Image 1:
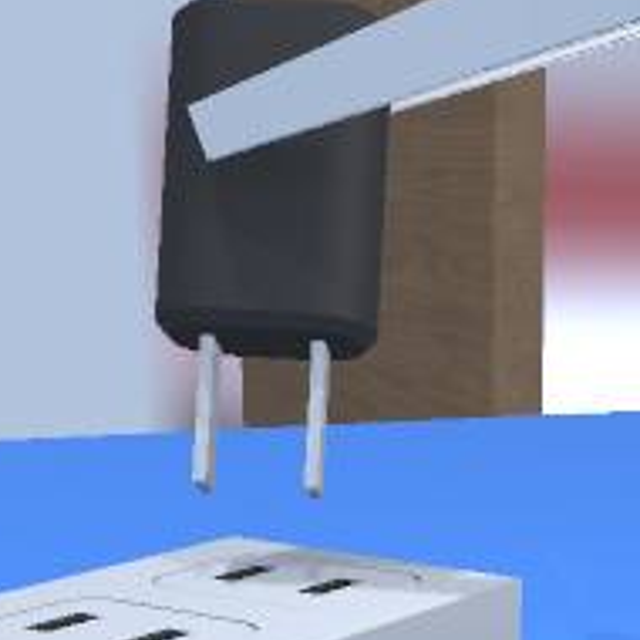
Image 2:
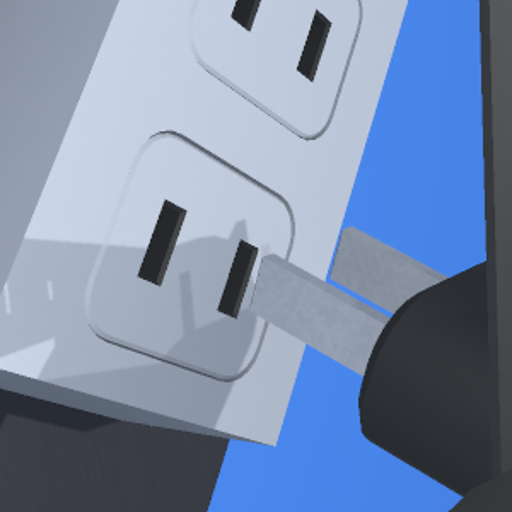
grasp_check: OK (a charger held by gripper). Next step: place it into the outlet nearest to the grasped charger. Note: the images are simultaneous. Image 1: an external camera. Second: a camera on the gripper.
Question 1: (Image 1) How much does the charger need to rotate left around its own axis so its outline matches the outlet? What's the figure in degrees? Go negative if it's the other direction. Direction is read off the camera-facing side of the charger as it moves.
+33

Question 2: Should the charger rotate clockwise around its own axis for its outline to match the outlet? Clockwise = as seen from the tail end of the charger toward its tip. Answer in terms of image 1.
yes
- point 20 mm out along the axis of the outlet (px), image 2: [361, 279]
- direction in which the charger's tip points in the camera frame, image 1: [-0.05, 1.00, -0.05]
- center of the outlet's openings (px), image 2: [202, 261]
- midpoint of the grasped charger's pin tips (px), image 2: [300, 265]
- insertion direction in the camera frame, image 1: [-0.01, 0.95, 0.30]
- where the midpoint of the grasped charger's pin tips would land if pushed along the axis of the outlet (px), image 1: [261, 579]
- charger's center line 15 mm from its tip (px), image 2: [413, 327]
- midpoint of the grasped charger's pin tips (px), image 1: [258, 491]
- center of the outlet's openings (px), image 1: [286, 579]

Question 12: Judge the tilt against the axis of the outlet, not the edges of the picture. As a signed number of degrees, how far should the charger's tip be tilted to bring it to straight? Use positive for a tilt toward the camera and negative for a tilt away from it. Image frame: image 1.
-20°

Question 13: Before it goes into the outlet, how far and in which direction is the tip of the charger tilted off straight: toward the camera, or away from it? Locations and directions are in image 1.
20° toward the camera
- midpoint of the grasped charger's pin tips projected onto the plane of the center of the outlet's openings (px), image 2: [222, 256]

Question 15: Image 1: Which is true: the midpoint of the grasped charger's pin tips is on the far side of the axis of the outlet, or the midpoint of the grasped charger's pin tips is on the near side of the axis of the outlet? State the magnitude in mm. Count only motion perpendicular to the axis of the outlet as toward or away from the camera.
0.6 mm to the far side

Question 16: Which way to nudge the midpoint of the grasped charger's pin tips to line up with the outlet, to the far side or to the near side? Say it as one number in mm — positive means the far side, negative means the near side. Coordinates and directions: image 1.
-0.6

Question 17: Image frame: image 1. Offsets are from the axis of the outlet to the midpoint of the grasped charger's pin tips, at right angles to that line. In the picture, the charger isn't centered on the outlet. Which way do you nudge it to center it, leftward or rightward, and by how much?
Rightward, 3.0 mm

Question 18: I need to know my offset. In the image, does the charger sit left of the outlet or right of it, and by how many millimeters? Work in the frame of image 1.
Left of it, 3.0 mm
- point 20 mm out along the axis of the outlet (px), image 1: [281, 407]

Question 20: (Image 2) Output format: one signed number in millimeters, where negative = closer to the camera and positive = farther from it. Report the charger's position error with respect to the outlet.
2.9

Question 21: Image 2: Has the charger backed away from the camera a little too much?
Yes
